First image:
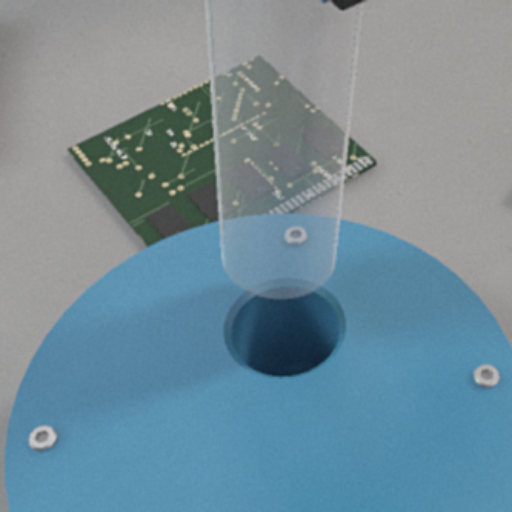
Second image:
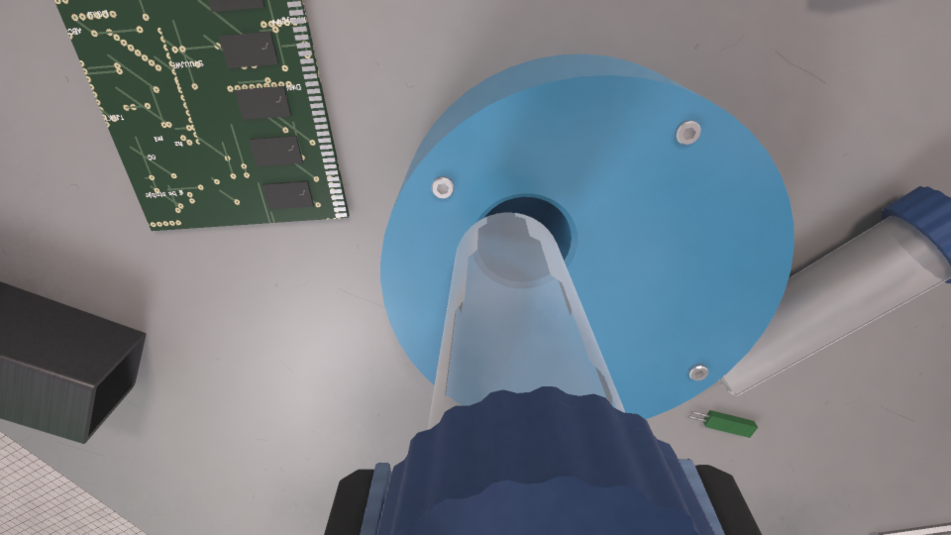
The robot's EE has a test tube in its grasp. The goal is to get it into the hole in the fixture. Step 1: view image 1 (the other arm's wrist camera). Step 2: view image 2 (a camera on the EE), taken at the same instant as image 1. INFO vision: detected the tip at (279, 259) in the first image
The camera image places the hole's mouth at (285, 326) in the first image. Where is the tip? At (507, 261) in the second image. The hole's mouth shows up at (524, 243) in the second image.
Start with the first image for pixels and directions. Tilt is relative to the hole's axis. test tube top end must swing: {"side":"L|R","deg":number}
{"side":"L","deg":7}

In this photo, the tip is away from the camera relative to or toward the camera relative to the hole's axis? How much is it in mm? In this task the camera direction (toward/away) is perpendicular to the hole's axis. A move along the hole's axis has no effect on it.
Away, 5.9 mm

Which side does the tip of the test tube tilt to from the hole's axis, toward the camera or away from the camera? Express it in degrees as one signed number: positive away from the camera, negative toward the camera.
-3
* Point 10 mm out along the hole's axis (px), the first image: (280, 299)
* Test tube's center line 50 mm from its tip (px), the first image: (283, 33)
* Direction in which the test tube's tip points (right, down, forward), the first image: [-0.12, 0.58, 0.81]
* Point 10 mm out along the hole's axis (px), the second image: (527, 262)
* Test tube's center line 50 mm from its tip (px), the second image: (522, 397)
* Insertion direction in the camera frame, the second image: [0.01, -0.48, 0.88]
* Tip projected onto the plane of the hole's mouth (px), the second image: (504, 231)
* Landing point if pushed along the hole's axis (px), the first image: (286, 304)

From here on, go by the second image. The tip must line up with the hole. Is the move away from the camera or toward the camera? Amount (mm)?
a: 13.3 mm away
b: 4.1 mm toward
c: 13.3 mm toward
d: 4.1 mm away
d
